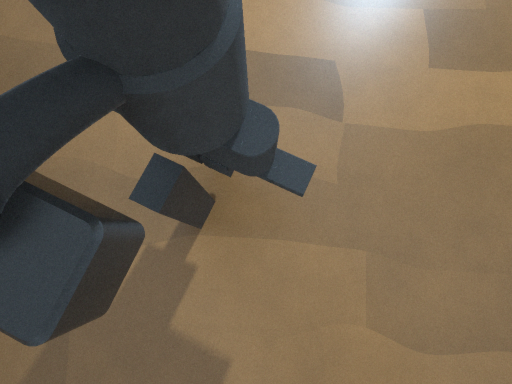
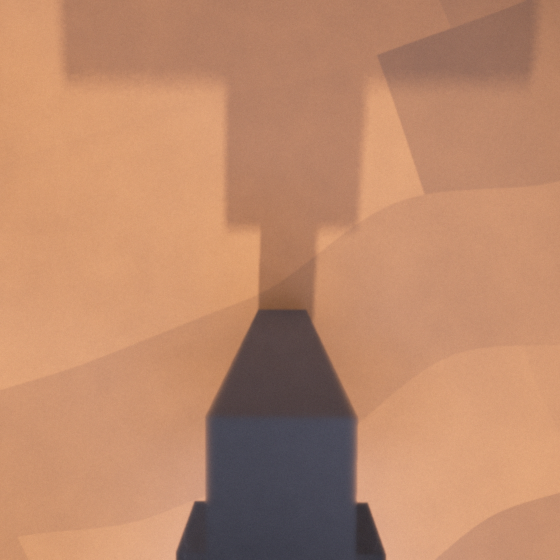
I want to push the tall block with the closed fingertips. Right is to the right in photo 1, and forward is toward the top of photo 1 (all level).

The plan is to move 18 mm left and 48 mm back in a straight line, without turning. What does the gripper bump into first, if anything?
The tall block
